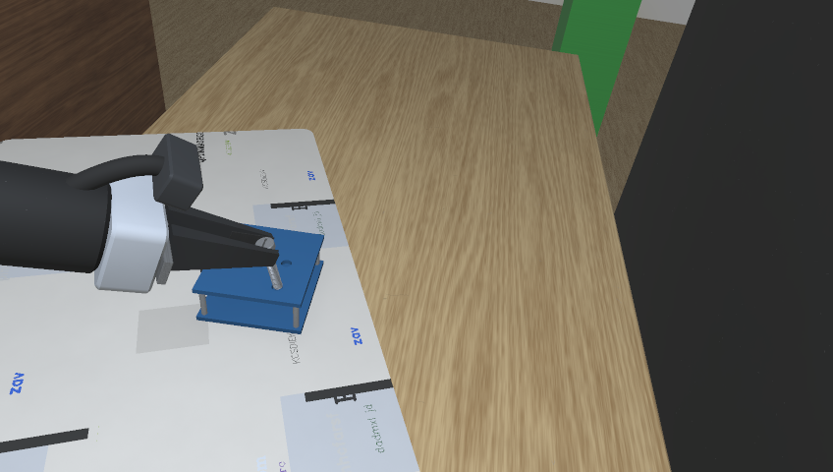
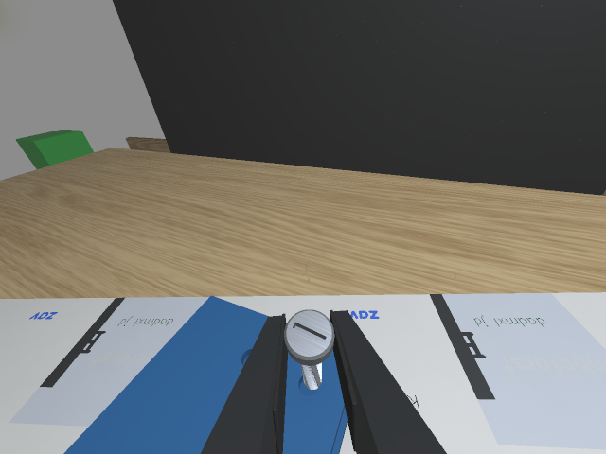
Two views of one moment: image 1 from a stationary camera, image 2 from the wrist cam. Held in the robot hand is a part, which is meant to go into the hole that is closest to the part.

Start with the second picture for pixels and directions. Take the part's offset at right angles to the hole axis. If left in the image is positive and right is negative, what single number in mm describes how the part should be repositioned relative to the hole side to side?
+1.9 mm
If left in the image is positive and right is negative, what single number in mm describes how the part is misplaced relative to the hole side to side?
-1.9 mm
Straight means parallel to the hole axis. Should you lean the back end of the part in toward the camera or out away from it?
away
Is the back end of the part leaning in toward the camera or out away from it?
toward
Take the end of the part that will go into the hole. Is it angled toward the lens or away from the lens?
Away from the lens
